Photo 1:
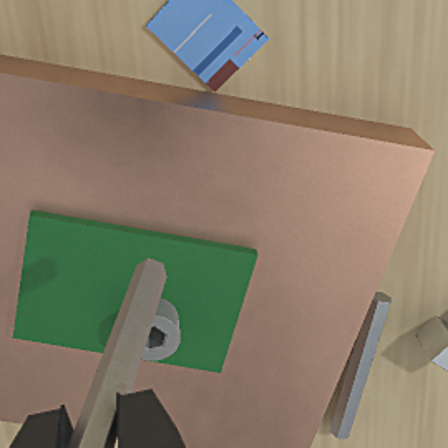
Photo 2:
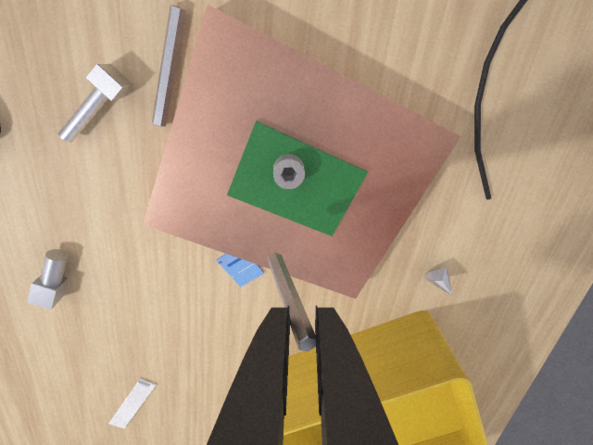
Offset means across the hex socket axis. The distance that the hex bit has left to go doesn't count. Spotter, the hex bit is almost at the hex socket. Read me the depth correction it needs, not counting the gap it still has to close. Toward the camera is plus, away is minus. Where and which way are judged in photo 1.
-43.3 mm

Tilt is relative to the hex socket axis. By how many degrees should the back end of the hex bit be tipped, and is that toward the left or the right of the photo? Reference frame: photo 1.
12°, toward the right.

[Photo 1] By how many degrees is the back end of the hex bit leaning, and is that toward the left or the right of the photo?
12°, toward the left.

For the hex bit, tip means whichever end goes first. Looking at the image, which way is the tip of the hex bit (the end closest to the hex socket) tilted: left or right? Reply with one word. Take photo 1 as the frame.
right

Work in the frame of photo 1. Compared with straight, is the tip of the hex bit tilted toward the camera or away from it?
The tip is tilted 3° toward the camera.

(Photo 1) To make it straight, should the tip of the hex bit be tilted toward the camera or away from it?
The tip should be tilted 3° away from the camera.
